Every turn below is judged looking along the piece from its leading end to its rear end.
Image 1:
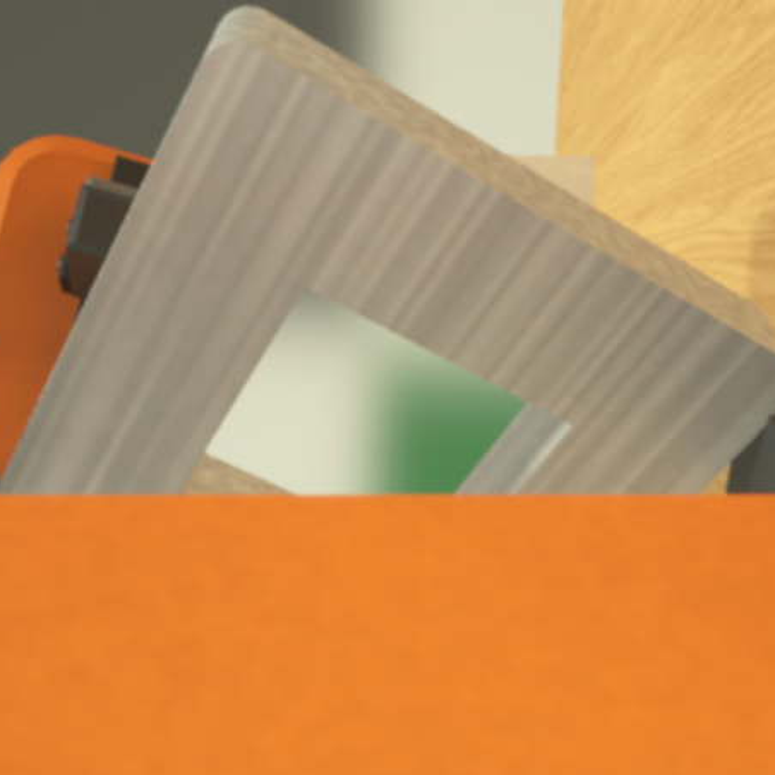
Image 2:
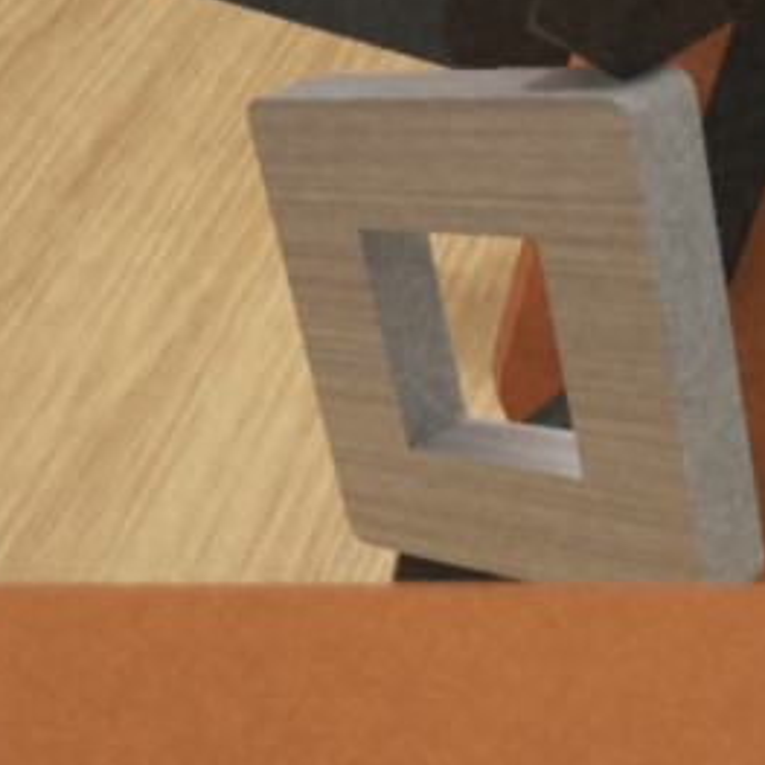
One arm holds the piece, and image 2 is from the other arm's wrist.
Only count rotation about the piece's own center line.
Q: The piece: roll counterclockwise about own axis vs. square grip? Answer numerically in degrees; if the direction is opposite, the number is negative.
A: 31
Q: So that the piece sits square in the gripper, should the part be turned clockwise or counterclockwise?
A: Clockwise
